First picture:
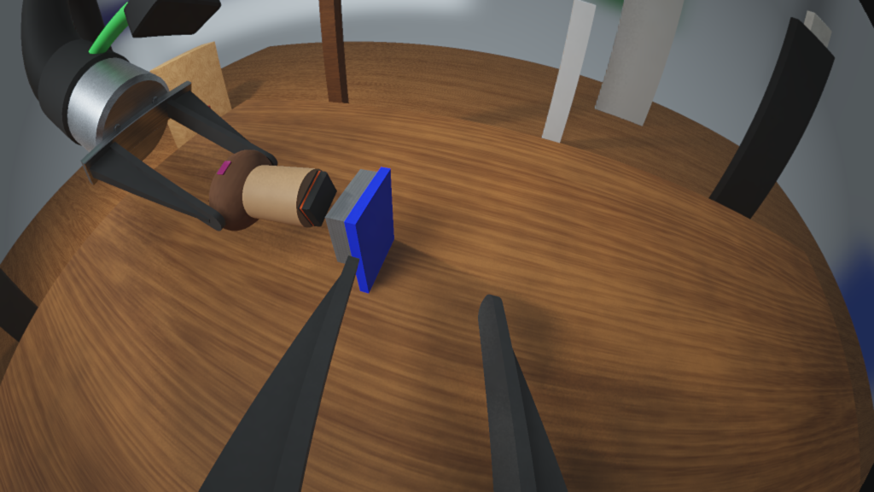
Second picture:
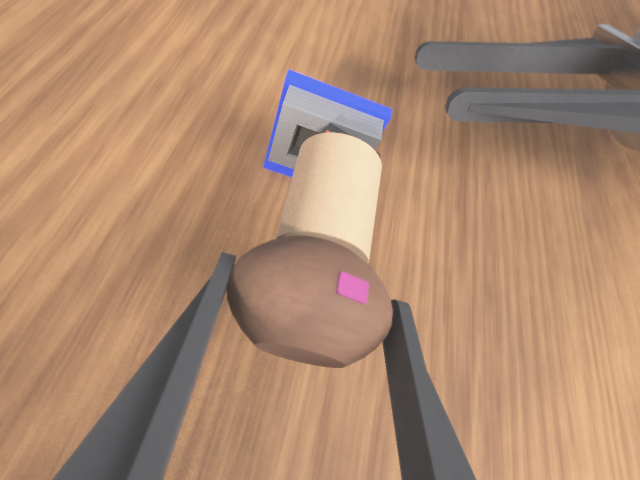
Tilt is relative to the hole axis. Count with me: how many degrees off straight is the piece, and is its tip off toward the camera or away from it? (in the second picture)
4 degrees, toward the camera.
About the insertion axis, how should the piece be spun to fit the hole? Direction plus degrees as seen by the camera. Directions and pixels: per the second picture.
CCW 16°
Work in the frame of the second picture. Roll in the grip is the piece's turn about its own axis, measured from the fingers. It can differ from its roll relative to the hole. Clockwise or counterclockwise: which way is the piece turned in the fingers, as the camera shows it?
clockwise
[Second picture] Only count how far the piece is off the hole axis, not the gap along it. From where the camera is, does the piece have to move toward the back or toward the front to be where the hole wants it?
back
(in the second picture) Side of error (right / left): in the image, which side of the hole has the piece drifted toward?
Right
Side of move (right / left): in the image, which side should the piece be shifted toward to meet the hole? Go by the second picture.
Left
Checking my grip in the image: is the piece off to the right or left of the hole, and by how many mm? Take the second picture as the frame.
Right, 7.7 mm
